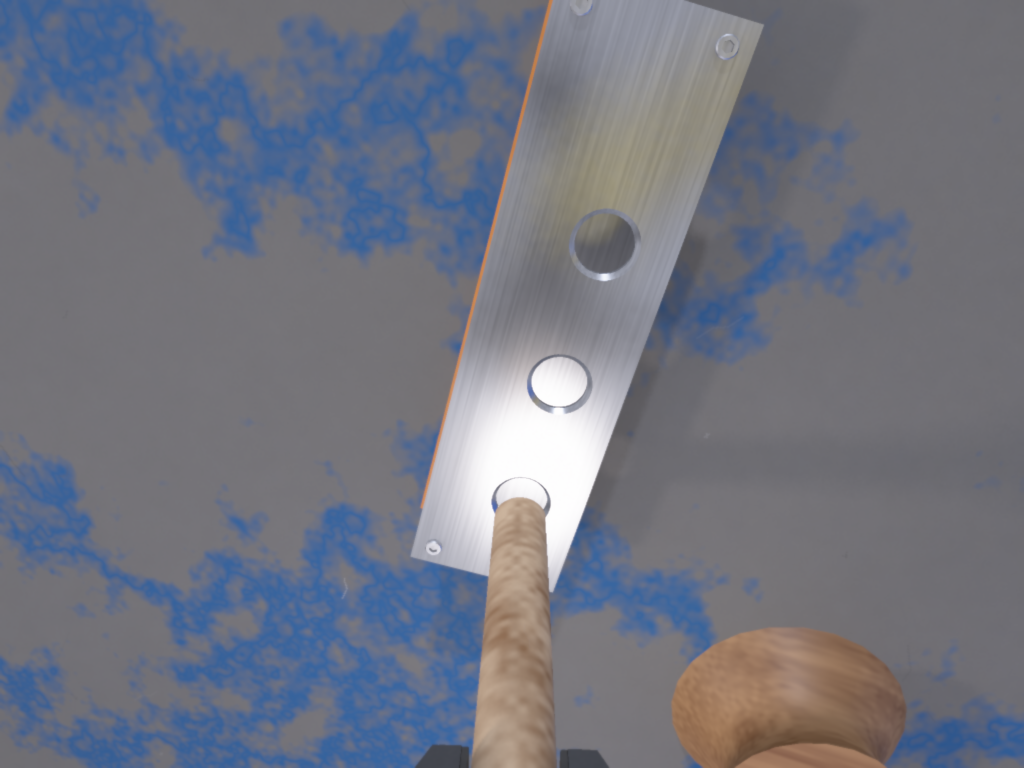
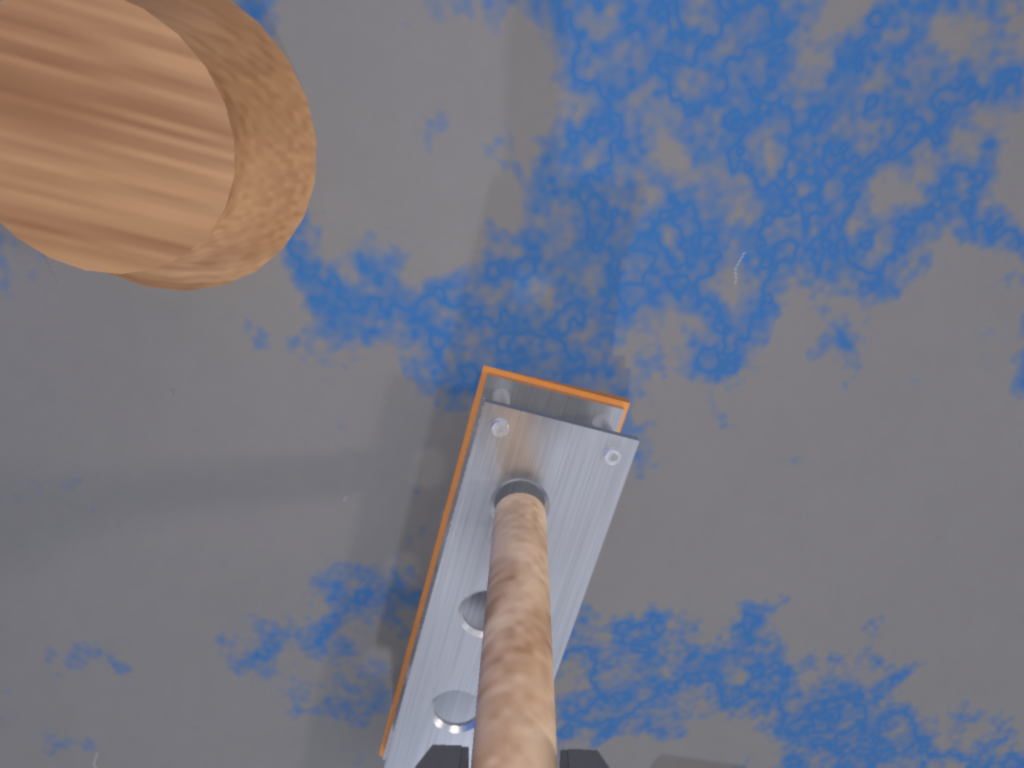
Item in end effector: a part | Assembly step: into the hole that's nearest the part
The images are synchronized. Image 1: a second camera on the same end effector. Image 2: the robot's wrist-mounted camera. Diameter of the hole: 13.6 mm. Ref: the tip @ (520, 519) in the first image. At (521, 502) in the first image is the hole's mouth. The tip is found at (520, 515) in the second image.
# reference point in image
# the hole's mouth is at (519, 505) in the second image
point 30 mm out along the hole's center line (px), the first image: (515, 577)
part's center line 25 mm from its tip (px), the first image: (518, 581)
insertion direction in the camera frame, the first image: [0.05, -0.39, 0.92]
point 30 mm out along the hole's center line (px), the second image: (521, 571)
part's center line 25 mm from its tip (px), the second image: (518, 577)
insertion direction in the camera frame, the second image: [0.00, -0.31, 0.95]
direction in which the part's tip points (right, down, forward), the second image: [0.02, -0.35, 0.94]
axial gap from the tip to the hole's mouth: 0.0066 m
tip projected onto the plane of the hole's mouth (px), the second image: (519, 503)
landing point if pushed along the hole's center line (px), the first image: (521, 505)

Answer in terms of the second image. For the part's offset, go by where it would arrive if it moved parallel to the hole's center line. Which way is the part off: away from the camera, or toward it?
toward

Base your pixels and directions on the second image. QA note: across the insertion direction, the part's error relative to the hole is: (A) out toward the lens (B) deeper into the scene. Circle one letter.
A

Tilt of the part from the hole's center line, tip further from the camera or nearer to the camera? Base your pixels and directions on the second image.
nearer

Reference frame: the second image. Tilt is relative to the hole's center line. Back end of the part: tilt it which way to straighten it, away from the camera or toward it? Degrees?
Toward the camera, 2°

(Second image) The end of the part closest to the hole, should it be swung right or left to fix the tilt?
It should be swung left.

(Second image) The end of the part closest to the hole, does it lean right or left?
It leans right.

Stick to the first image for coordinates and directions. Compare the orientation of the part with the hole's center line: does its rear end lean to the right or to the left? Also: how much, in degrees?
1° right
